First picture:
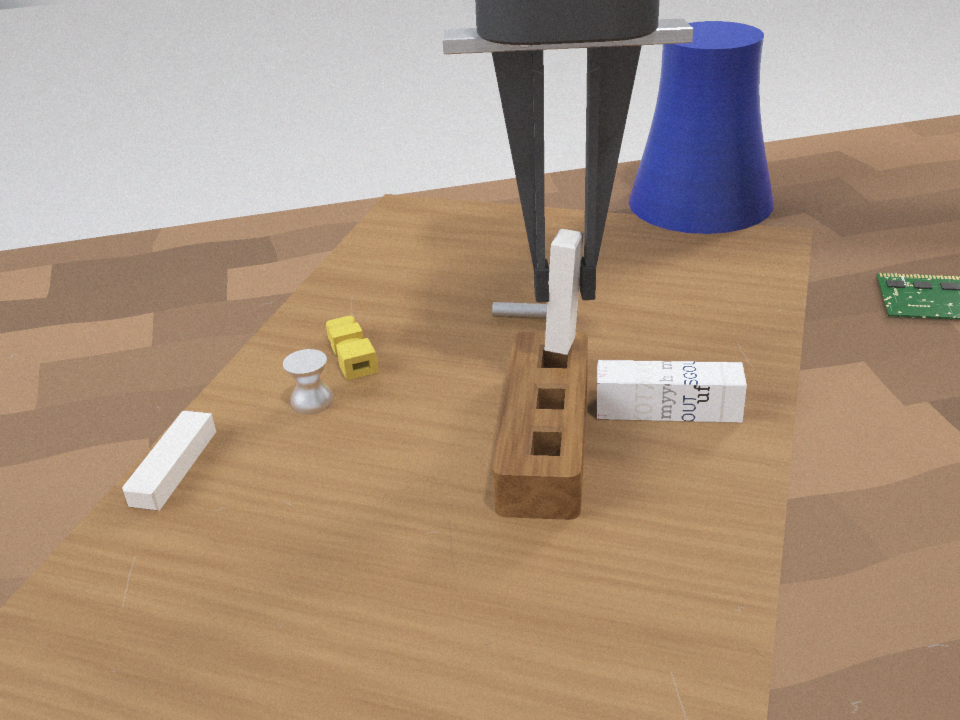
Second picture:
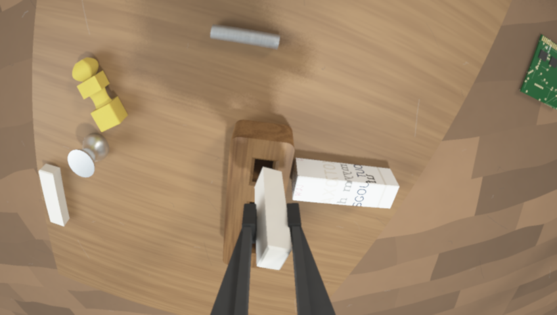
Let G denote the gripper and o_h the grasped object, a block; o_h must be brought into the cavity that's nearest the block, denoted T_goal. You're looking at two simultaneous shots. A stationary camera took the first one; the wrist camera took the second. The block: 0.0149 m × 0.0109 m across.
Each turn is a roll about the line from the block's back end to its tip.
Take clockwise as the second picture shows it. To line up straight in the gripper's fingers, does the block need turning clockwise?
No
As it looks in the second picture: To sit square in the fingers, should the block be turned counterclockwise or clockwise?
Counterclockwise
